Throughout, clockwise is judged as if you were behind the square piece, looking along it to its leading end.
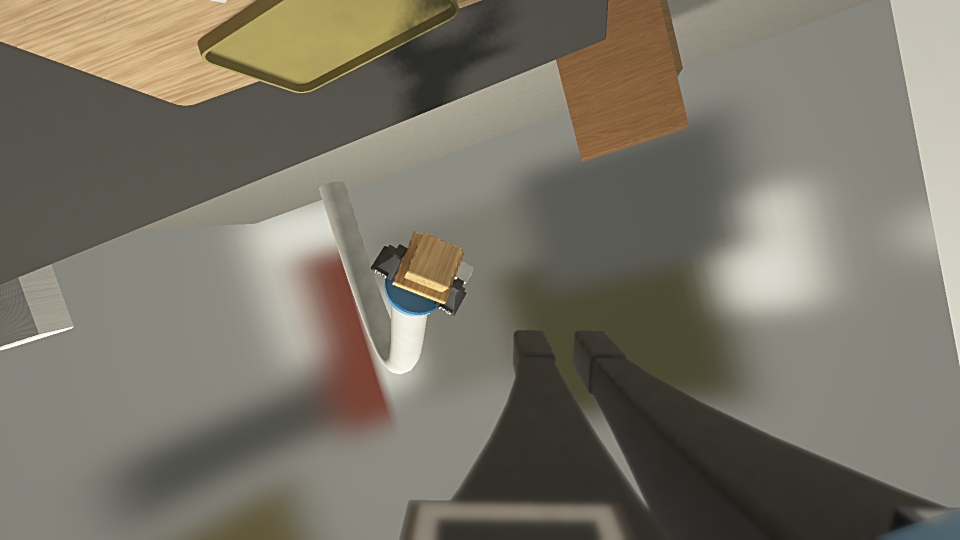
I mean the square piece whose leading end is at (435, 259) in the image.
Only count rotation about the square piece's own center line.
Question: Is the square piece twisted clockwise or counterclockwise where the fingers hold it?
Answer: clockwise
